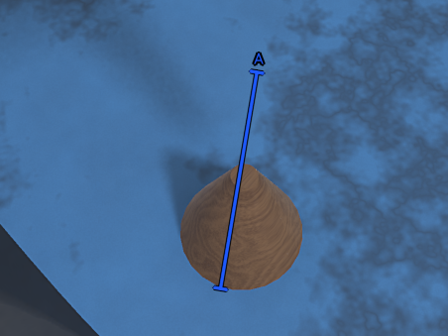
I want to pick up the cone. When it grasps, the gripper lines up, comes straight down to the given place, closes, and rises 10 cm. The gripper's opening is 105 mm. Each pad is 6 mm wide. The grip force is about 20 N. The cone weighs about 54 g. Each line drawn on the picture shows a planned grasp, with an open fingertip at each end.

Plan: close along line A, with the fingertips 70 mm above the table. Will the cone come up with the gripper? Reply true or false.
false
